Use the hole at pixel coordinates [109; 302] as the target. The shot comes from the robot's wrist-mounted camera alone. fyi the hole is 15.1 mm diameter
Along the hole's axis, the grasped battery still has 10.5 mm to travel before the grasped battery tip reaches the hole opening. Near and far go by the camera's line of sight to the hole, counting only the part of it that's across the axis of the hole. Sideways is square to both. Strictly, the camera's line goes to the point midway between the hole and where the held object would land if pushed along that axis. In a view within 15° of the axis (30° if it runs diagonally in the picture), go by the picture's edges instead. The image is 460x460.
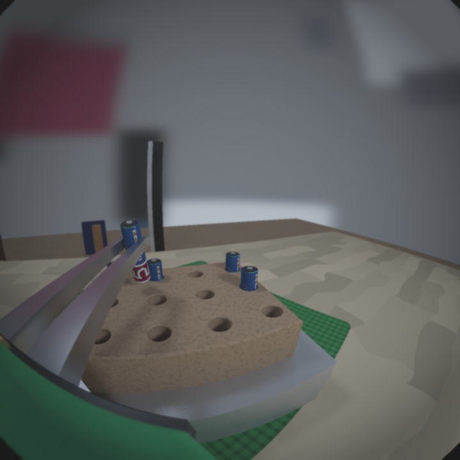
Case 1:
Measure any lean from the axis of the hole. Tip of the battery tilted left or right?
Right

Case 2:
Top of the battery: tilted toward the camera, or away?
Toward

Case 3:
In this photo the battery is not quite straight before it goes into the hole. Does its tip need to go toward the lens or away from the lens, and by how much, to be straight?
Toward the lens, 12°

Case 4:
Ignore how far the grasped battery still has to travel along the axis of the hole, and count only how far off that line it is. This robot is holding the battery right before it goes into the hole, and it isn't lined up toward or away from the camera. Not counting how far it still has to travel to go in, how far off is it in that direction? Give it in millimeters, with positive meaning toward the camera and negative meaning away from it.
-11.9 mm

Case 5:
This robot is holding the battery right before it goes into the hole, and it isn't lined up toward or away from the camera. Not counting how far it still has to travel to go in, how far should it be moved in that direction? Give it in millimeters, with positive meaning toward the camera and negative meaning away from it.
+11.9 mm
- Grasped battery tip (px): (142, 277)
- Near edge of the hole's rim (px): (109, 307)
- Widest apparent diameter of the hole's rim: 18 px
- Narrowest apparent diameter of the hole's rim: 10 px
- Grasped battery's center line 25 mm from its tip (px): (135, 252)
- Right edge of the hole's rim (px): (118, 300)
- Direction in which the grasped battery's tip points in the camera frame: [-0.04, 0.90, 0.43]
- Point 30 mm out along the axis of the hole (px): (100, 266)
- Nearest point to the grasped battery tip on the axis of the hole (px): (106, 290)
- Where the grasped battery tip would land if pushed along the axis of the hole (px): (144, 288)
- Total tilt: 14°
